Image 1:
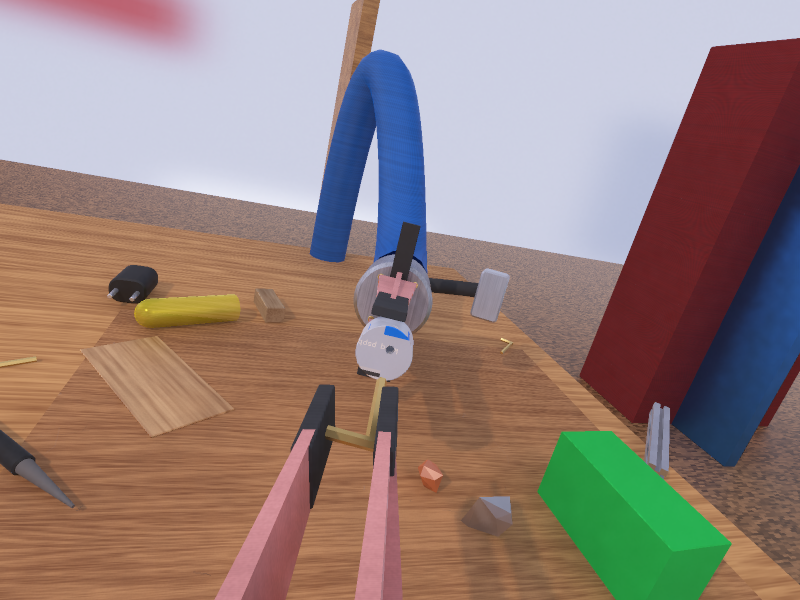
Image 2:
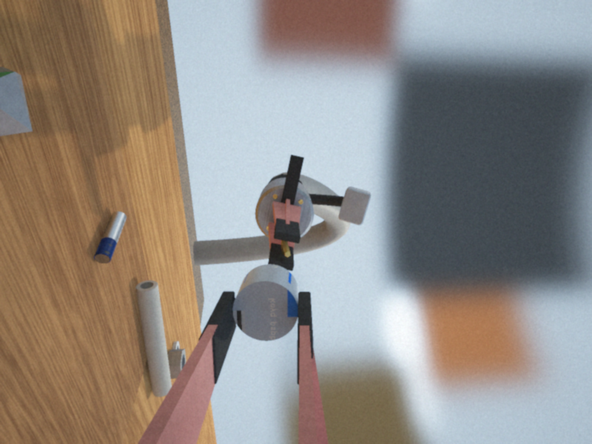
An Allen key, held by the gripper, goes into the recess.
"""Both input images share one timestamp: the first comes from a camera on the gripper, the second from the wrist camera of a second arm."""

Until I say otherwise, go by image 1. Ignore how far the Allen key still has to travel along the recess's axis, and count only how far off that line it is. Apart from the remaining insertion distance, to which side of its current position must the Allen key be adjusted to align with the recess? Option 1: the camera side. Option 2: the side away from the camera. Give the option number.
2
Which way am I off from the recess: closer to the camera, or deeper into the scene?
Closer to the camera.
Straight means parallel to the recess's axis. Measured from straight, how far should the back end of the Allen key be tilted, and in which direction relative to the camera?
7°, toward the camera
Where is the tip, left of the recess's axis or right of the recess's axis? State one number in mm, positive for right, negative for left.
-1
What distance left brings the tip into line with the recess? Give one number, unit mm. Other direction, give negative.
-1
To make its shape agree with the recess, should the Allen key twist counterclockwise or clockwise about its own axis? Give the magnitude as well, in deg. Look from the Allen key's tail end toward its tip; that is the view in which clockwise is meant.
Hard to tell from this view: somewhere between 20° clockwise and 8° counterclockwise. A closer look or another angle would help.
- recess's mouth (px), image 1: (389, 349)
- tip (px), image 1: (381, 381)
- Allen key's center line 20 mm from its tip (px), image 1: (377, 408)
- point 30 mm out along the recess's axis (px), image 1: (386, 370)
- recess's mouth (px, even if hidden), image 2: (275, 286)
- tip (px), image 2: (287, 254)
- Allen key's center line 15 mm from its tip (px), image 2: (285, 247)
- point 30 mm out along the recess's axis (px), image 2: (278, 265)
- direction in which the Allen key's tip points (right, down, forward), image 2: [0.11, 0.24, -0.96]
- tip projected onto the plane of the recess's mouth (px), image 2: (283, 288)
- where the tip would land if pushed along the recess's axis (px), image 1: (389, 341)
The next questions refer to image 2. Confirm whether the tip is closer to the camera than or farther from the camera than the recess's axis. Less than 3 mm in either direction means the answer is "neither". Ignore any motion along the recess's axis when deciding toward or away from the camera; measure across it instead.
neither
